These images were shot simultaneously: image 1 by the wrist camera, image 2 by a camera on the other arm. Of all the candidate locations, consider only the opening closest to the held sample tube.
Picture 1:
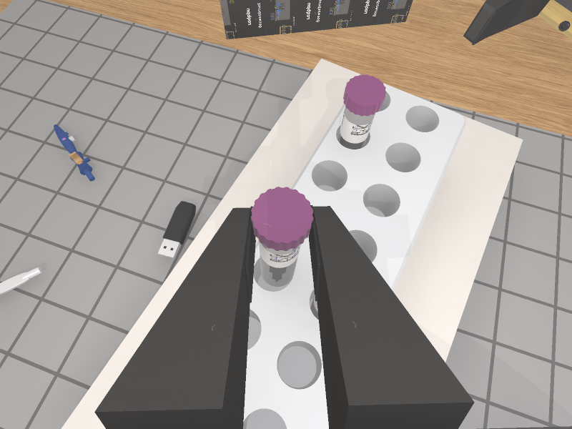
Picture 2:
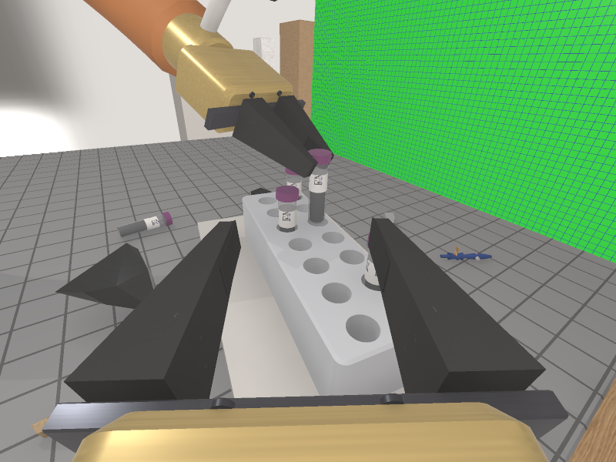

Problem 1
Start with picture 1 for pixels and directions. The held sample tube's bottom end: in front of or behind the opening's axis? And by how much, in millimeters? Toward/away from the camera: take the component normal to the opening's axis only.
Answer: In front, 0.4 mm

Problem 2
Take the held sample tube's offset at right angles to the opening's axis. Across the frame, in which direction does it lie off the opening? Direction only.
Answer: right

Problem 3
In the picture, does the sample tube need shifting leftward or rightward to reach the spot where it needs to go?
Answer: It needs shifting leftward.

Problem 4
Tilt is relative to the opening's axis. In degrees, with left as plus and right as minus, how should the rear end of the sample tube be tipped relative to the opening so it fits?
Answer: +2°

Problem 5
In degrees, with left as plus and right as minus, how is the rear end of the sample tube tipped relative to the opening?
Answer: -2°
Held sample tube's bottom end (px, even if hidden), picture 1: [277, 270]
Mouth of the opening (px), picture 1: [273, 271]
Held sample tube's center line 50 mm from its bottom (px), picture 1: [280, 231]
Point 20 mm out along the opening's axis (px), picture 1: [272, 259]
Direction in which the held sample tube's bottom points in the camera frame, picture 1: [-0.04, 0.42, 0.91]
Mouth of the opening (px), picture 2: [317, 221]
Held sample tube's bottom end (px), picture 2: [316, 220]
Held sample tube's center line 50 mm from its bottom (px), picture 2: [318, 169]
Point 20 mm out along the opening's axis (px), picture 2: [318, 202]
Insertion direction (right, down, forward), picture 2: [-0.04, 0.87, 0.49]
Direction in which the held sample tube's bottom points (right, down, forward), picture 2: [-0.02, 0.85, 0.52]
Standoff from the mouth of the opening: 2.1 mm
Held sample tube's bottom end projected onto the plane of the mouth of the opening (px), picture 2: [316, 222]
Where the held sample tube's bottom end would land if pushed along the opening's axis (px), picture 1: [277, 271]
